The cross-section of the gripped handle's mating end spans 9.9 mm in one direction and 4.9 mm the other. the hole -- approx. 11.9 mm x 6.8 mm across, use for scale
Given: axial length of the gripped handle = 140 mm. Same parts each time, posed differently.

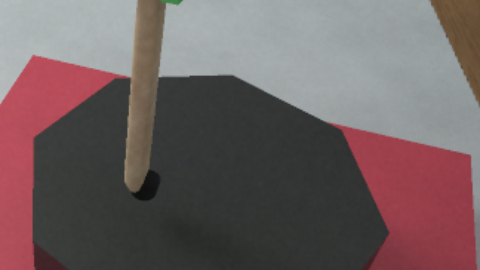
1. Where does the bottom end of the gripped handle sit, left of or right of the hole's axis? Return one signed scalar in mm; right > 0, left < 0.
-2.8

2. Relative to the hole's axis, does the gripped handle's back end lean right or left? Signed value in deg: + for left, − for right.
+0.8
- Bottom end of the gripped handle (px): (135, 183)
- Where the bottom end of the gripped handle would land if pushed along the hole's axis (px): (133, 206)

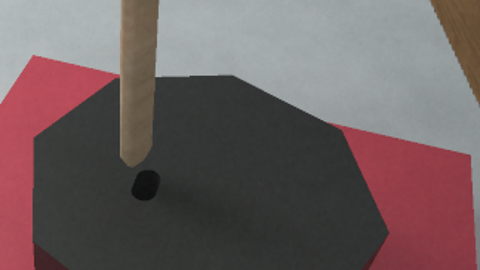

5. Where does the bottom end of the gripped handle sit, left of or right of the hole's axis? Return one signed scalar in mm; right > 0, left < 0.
-3.7

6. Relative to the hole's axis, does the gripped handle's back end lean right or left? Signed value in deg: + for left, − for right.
+3.0
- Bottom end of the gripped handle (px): (135, 160)
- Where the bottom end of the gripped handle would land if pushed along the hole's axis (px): (133, 176)

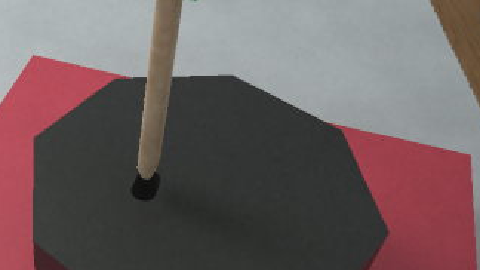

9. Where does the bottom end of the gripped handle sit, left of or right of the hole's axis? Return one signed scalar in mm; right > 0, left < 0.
0.0

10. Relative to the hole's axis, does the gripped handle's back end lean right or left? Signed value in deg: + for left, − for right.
0.0
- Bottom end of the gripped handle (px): (147, 171)
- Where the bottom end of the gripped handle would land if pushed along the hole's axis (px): (146, 185)

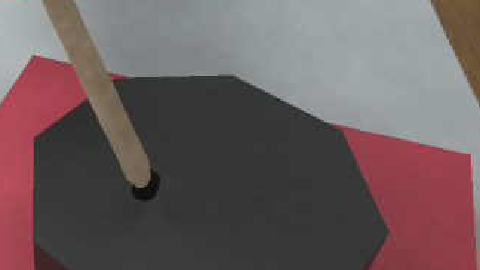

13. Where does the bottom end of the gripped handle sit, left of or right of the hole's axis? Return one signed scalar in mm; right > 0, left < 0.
-0.7

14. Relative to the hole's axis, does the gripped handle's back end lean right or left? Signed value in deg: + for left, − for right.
+28.9
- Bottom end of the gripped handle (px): (143, 182)
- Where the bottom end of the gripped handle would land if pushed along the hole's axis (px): (141, 198)

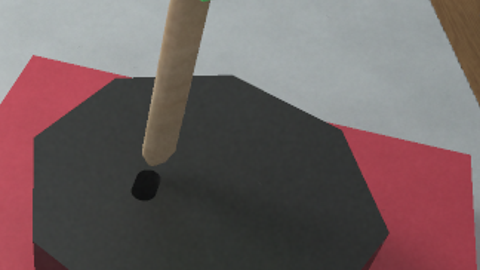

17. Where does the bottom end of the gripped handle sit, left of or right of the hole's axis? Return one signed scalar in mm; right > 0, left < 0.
+2.0

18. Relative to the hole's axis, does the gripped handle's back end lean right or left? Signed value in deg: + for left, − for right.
-2.7
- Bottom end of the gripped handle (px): (156, 160)
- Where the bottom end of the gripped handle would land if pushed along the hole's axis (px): (155, 171)

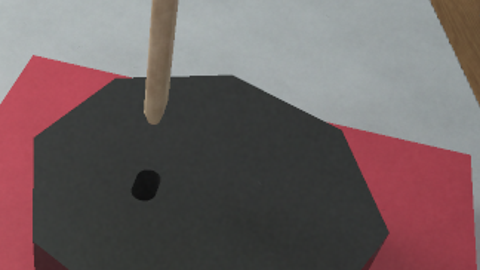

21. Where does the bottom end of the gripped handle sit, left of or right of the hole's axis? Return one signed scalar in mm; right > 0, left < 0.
+0.1

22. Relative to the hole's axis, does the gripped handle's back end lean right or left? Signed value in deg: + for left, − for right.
+1.5
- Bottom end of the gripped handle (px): (155, 116)
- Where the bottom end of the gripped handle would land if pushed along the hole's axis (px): (147, 178)

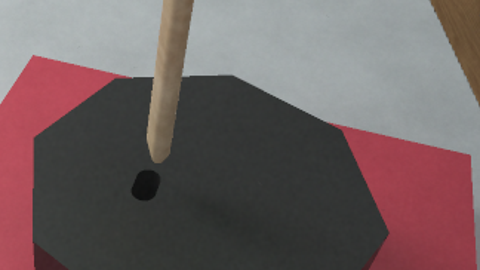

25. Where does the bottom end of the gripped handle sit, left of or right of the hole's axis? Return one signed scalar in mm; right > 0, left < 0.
+1.7

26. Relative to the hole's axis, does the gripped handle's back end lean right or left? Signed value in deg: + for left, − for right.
-0.1
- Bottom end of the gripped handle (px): (156, 155)
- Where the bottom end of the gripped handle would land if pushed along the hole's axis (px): (152, 184)
